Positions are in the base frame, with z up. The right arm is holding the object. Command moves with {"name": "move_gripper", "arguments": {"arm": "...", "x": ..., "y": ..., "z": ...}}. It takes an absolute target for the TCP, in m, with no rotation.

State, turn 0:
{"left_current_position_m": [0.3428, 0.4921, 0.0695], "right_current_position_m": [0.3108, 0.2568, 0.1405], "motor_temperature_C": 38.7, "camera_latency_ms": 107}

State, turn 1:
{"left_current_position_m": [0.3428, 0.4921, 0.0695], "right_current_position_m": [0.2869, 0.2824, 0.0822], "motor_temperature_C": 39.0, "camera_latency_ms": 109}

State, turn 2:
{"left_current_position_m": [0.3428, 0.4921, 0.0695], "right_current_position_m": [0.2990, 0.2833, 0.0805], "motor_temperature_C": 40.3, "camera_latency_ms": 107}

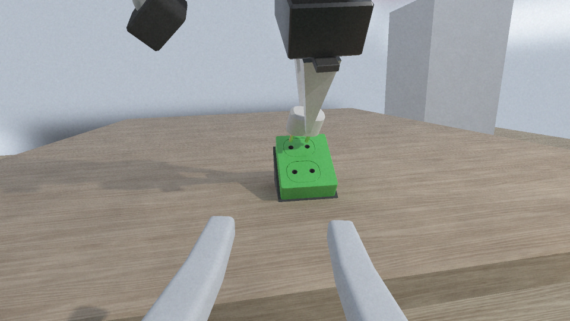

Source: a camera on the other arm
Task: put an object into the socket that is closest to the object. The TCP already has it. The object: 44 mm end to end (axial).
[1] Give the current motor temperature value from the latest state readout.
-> 40.3 C
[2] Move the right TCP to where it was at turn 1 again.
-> {"name": "move_gripper", "arguments": {"arm": "right", "x": 0.2869, "y": 0.2824, "z": 0.0822}}
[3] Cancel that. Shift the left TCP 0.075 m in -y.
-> {"name": "move_gripper", "arguments": {"arm": "left", "x": 0.3428, "y": 0.4171, "z": 0.0695}}
